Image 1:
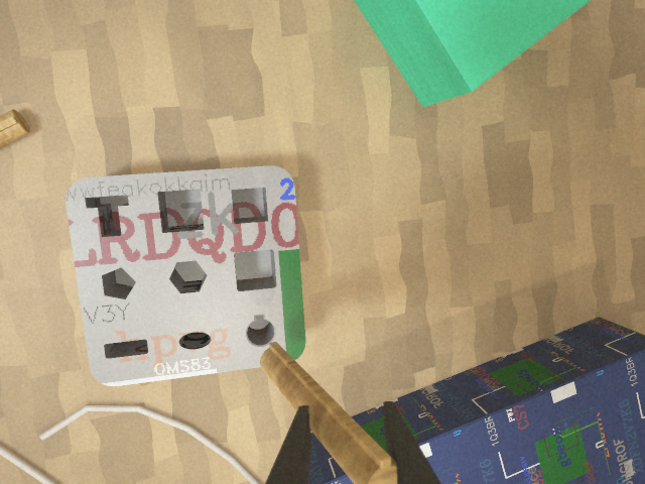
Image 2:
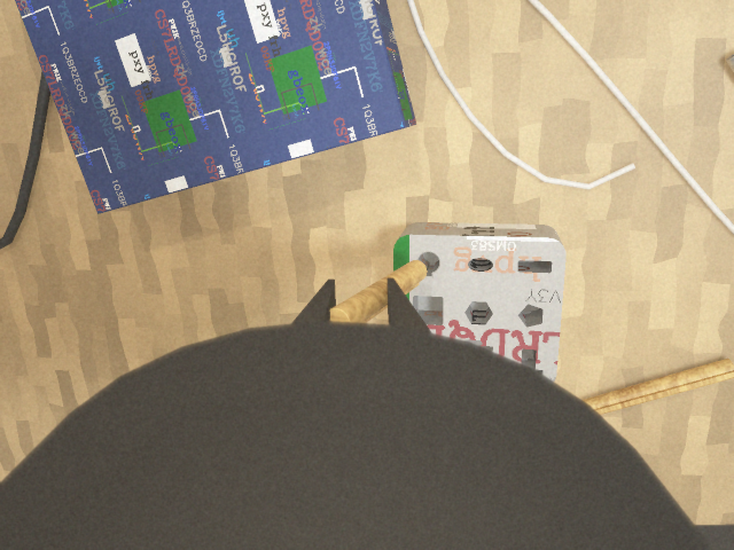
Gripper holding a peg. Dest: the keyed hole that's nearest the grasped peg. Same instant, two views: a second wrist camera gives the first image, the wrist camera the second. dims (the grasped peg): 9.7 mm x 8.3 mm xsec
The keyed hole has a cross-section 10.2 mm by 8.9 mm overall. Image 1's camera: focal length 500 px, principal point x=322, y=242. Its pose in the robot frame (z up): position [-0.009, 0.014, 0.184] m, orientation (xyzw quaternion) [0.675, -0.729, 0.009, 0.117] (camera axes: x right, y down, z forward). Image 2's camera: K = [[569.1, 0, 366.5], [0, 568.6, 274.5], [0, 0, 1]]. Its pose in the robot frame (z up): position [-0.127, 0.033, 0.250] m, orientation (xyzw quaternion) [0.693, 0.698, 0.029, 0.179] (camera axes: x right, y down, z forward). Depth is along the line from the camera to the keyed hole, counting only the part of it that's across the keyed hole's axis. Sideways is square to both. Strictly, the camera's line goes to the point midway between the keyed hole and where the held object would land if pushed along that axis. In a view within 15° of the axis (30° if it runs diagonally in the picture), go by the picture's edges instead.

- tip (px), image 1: x=273, y=359
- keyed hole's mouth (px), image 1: x=260, y=332
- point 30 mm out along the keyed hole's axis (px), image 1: x=267, y=368
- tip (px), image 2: x=416, y=270
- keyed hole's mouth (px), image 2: x=428, y=262
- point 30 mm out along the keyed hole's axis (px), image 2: x=419, y=285
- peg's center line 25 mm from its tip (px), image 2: x=390, y=287
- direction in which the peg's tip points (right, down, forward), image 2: [0.44, -0.24, 0.87]
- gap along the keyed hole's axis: 19 mm
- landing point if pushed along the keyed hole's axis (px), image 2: x=422, y=257
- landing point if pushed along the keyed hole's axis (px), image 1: x=268, y=338
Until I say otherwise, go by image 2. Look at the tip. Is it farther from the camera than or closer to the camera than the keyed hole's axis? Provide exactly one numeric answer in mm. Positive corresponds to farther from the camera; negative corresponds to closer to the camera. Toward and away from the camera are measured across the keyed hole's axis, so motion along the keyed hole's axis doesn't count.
-1
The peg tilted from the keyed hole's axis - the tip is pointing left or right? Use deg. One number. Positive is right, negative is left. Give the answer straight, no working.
13
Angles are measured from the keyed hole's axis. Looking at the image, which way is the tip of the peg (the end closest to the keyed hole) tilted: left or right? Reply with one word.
right
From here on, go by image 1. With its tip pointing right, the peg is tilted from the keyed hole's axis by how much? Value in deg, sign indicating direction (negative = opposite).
-13
